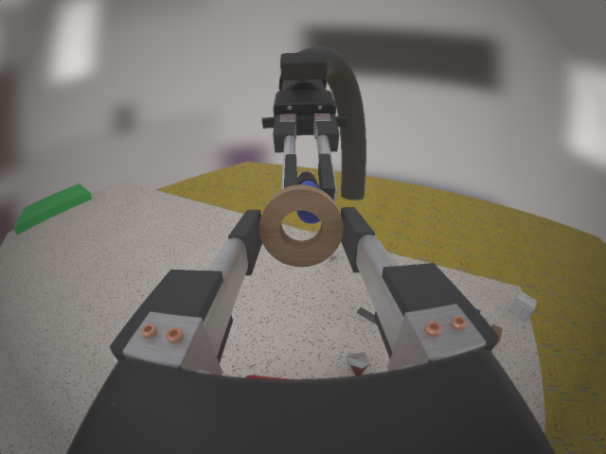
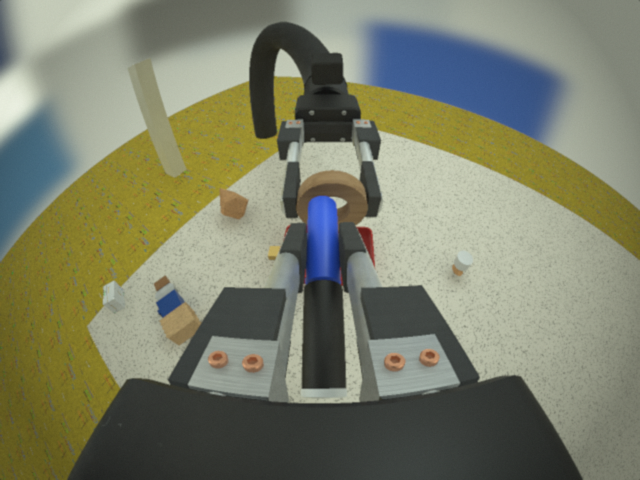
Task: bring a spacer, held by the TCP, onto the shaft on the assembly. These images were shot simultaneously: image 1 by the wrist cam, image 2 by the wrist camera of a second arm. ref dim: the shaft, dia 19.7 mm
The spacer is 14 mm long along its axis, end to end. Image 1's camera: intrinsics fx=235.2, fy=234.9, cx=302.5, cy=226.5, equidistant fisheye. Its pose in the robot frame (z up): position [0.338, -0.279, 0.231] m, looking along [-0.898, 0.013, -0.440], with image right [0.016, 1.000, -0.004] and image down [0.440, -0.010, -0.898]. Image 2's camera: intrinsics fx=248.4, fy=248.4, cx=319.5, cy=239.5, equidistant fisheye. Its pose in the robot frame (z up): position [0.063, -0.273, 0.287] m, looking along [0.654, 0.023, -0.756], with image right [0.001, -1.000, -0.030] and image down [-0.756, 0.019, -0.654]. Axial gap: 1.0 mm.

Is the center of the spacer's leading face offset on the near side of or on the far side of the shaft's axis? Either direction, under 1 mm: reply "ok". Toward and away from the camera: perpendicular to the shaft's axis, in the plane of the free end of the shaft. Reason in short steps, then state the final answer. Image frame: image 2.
Image 2: leading end at (332, 210), shaft at (322, 203)
Image 1: leading end at (301, 222), shaft at (311, 210)
Let g be the gap along the axis, d the offset away from image 2's camera, and s the offset to the right in image 2
s ≈ 6.7 mm
In image 2 it looks -4.6 mm out along the axis: 0.72 g - 0.69 d + 0.02 s = -4.6
In image 1 it looks 6.5 mm out along the axis: 0.3 g + 0.94 d - 0.17 s = 6.5
Solving: g = 0.9 mm, d = 7.8 mm
Answer: far side
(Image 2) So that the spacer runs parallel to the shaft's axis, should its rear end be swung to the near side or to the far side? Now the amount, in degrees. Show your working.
Leading end at (332, 210)
10 mm back along its center line: (331, 200)
If it were straight, that would be at (331, 200)
The difference has a component of 0.2 px to the far side
At about 0.93 px/mm, that's 0.2 / 0.93 = 0.2 mm
Its rear end leans asin(0.2 / 10) = 1° that way, so its leading end points to the near side
Answer: near side, 1°
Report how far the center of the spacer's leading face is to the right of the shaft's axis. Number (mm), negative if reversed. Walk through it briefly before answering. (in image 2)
Leading end at (332, 210), shaft at (322, 203)
Gap along the axis ≈ 1.0 mm
Pushed straight on, it lands at (332, 211)
Its miss has a component of 9.4 px right
Scale that way ≈ 1.41 px/mm
Offset = 9.4 / 1.41 = 6.7 mm
Answer: 6.7
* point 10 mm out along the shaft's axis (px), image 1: (312, 215)
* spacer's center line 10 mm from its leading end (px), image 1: (301, 228)
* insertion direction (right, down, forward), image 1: [-0.02, -0.36, 0.93]
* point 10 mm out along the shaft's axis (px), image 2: (322, 194)
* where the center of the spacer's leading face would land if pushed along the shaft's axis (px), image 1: (301, 222)
